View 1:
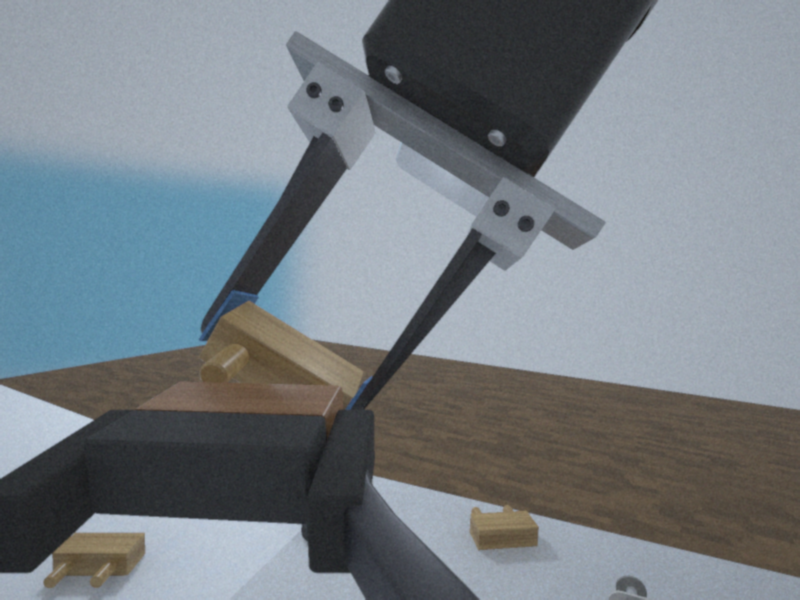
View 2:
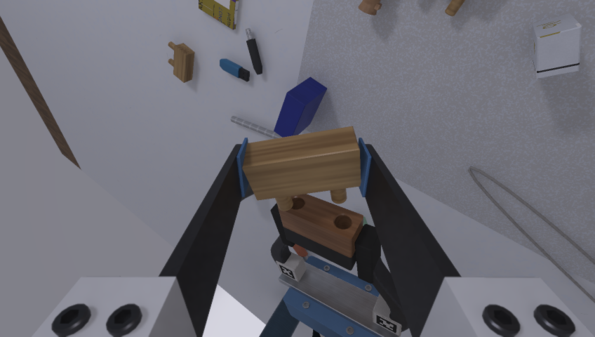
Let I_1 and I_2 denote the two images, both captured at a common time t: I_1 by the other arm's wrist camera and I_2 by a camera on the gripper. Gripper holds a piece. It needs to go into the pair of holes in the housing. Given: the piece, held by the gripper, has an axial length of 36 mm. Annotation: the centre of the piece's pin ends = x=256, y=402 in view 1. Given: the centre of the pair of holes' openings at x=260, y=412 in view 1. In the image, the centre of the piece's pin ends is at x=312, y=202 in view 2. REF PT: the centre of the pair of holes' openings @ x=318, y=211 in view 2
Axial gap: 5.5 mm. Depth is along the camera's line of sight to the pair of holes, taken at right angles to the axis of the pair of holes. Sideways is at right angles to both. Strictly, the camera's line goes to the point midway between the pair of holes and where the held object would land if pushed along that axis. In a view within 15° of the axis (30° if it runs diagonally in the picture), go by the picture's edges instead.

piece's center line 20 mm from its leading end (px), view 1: x=281, y=371
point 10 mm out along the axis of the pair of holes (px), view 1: x=275, y=396
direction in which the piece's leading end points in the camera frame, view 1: [-0.05, 0.23, -0.97]
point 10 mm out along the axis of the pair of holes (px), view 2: x=317, y=197
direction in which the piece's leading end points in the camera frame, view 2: [0.19, 0.71, 0.68]
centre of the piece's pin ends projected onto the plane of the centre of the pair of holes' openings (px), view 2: x=313, y=209
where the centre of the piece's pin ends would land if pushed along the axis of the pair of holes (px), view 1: x=247, y=412
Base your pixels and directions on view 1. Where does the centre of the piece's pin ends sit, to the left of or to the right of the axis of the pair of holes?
left
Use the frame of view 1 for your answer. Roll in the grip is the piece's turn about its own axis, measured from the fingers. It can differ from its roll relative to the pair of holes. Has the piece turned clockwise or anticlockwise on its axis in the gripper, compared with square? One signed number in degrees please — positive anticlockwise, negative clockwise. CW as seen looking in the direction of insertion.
1
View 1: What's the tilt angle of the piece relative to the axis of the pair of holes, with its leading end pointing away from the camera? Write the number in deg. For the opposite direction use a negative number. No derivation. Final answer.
2
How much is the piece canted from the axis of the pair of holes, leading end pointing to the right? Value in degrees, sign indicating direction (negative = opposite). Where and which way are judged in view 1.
4
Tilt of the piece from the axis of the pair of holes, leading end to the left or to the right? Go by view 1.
right
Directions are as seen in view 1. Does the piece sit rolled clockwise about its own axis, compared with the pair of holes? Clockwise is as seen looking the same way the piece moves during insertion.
no
